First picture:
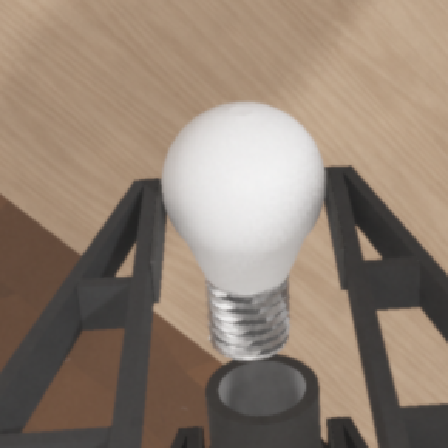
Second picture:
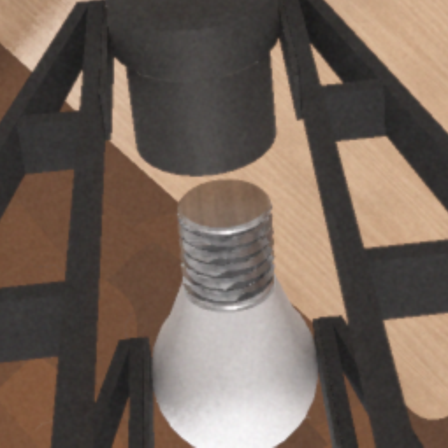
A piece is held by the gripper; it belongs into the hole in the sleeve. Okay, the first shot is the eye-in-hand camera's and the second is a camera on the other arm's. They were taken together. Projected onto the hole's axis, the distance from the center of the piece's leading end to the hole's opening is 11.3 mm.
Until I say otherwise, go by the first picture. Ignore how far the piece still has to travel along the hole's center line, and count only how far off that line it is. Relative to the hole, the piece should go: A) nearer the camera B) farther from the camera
B

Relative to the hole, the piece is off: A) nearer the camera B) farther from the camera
A
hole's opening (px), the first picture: (262, 387)
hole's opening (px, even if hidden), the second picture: (206, 135)
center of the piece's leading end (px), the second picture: (224, 202)
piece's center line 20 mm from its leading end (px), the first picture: (245, 236)
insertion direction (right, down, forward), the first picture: [0.05, 0.91, 0.42]

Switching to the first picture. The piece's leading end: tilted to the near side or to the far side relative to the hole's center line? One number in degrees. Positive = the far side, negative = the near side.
3
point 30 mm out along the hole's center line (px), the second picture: (223, 301)
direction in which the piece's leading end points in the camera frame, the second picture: [-0.05, -0.92, -0.38]
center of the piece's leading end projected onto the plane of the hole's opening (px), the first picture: (253, 390)
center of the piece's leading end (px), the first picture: (249, 336)
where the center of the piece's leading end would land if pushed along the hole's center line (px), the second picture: (217, 137)

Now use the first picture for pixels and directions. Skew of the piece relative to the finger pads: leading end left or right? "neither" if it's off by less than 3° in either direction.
neither
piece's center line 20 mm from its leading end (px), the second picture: (231, 315)

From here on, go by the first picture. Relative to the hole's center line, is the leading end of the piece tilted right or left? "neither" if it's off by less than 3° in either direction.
neither

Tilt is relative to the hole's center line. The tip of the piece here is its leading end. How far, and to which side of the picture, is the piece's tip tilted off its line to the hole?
2° to the left

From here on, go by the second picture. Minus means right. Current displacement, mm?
-1.6 mm

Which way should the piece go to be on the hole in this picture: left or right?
left

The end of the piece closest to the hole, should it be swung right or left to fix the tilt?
It should be swung left.

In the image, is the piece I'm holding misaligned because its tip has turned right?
Yes
